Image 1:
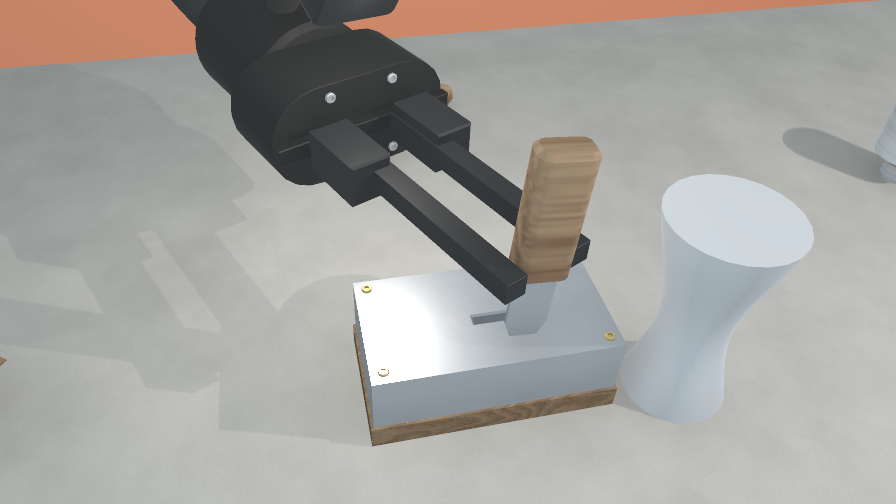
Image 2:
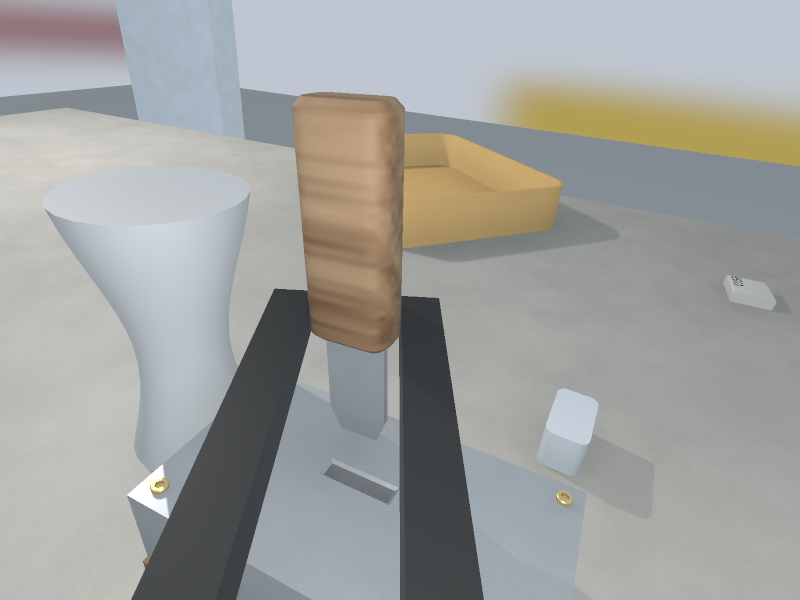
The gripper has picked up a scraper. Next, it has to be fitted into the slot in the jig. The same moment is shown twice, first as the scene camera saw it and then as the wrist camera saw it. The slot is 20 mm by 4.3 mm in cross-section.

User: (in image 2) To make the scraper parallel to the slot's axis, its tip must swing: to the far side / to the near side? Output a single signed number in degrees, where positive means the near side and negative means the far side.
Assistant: -2

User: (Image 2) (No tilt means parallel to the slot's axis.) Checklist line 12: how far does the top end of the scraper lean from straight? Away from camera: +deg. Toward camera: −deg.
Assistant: 2°

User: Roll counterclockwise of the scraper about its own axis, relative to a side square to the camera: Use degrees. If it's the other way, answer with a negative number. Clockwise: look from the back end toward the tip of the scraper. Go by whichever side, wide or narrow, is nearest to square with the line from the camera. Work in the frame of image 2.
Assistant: -31

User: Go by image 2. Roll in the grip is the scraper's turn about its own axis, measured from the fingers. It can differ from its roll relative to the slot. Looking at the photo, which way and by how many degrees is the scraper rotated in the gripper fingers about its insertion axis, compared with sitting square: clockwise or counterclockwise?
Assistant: clockwise, 26°

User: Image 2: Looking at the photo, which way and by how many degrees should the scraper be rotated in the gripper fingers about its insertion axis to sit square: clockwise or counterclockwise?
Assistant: counterclockwise, 26°

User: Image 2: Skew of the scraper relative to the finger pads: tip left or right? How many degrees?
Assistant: right, 3 deg

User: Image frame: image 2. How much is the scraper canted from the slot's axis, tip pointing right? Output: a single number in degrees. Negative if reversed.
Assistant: 3

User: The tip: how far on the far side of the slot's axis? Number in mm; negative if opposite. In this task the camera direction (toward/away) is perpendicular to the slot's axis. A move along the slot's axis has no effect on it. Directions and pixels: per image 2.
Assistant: 15.5
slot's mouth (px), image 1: (495, 316)
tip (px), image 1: (522, 333)
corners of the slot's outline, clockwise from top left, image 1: (472, 316), (516, 309), (519, 316), (474, 323)
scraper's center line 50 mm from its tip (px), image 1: (544, 243)
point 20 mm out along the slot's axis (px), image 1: (499, 283)
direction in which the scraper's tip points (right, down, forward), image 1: [-0.11, 0.76, 0.64]
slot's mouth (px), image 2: (359, 480)
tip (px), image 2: (359, 432)
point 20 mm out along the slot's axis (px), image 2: (361, 427)
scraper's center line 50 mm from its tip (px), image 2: (354, 284)
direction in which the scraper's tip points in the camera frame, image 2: [-0.02, 0.88, 0.48]
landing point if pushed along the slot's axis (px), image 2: (359, 437)
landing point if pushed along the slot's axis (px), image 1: (521, 337)
